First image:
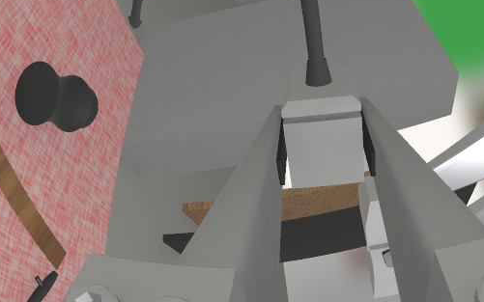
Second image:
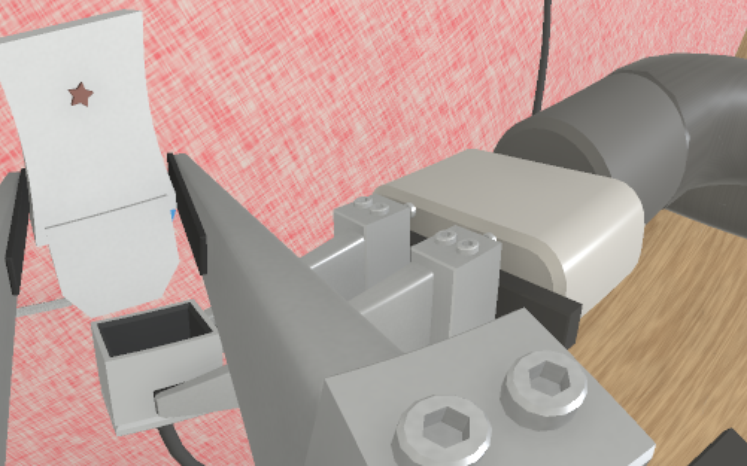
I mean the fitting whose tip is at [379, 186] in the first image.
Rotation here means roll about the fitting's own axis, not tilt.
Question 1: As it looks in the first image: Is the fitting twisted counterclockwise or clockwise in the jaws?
clockwise
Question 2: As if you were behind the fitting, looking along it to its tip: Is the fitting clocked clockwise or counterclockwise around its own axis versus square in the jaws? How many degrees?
9.5 degrees counterclockwise
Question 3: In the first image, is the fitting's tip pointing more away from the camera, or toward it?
toward
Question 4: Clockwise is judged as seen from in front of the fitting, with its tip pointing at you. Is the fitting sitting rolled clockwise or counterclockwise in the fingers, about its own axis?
clockwise
